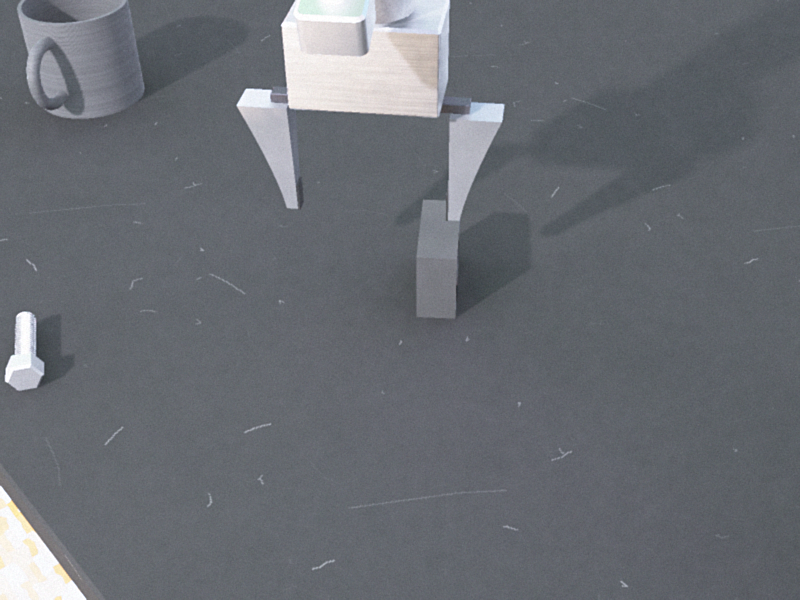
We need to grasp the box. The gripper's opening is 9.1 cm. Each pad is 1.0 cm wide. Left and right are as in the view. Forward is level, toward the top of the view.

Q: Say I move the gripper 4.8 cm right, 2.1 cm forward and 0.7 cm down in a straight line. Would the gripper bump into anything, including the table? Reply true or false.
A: false
